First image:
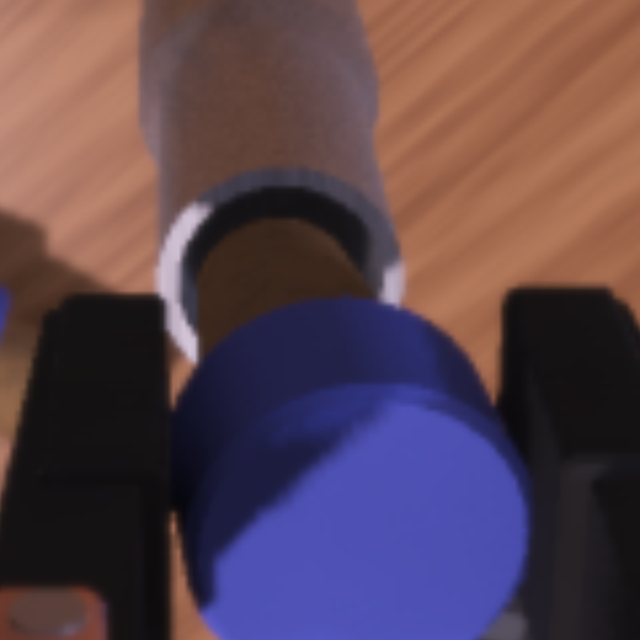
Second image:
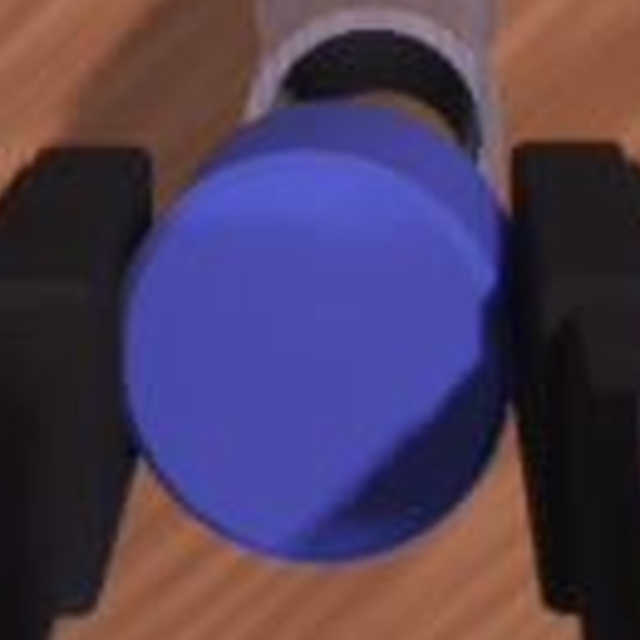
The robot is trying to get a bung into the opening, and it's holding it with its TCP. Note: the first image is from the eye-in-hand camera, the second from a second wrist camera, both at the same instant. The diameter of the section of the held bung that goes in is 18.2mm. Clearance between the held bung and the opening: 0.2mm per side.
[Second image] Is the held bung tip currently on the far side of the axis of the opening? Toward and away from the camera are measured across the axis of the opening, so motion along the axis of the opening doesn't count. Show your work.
The second image: tip at (382, 175), opening at (372, 137)
The first image: tip at (274, 290), opening at (280, 282)
Let g be the gap along the axis, d the offset away from the second image's camera, and s the offset to the right in the second image
s ≈ 0.9 mm
In the second image it looks 3.0 mm out along the axis: 0.27 g + 0.96 d - 0.01 s = 3.0
In the first image it looks 0.6 mm out along the axis: 0.4 g - 0.91 d - 0.14 s = 0.6
Solving: g = 5.5 mm, d = 1.6 mm
Final answer: Yes

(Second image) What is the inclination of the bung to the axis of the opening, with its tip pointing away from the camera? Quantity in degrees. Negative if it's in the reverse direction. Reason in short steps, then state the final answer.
If it were straight, the bung would be seen about 17° from end-on
It's seen about 16° from end-on
Its tail end leans 17 - 16 = 1° towards the camera, so its tip points away from the camera
Final answer: 1
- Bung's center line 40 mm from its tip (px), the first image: (355, 526)
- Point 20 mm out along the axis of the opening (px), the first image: (291, 378)
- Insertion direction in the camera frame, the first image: [0.03, -0.45, 0.89]
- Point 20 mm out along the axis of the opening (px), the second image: (370, 212)
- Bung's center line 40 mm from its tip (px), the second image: (315, 344)
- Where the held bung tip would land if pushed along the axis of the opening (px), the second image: (382, 155)
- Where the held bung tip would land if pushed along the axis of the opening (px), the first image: (271, 266)

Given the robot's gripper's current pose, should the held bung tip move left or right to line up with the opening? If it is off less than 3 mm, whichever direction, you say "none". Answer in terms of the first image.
none
